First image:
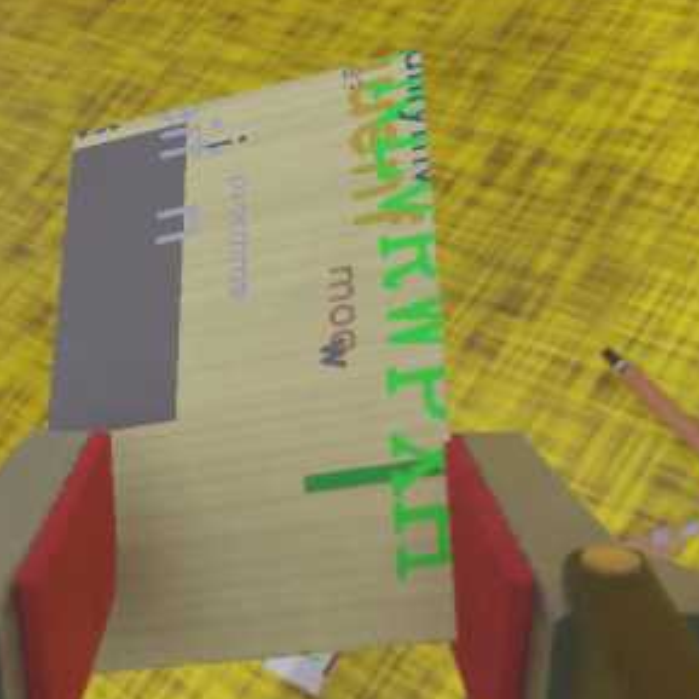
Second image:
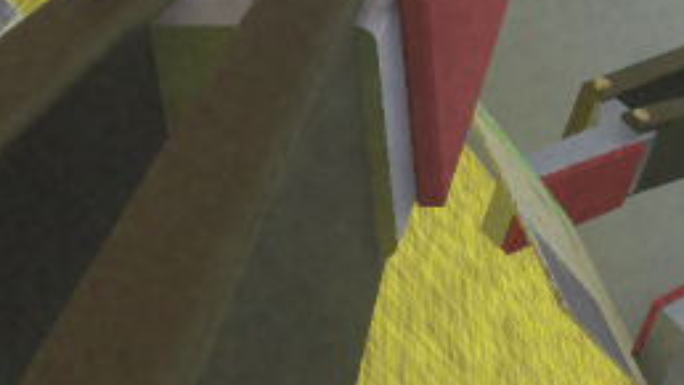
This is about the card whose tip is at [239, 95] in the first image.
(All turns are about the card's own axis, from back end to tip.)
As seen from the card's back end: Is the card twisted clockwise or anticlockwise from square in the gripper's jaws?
anticlockwise
